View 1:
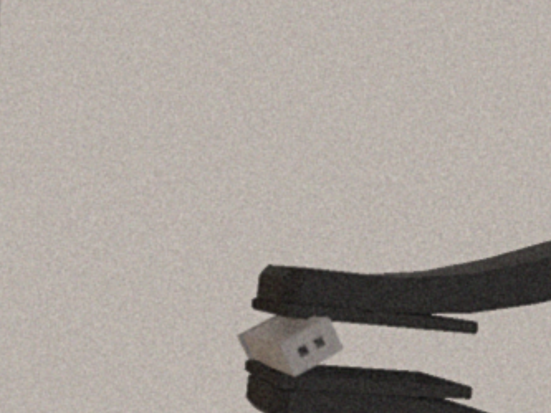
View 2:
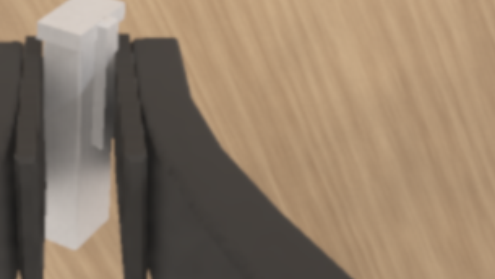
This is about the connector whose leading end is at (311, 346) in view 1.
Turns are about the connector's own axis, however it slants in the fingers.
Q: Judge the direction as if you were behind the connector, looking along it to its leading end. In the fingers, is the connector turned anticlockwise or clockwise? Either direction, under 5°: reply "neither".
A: Clockwise

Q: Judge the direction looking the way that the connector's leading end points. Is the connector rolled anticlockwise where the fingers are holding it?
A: No

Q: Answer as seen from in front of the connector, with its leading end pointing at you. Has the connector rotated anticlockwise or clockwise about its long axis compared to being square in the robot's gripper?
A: Anticlockwise

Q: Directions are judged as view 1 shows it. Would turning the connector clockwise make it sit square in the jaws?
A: Yes
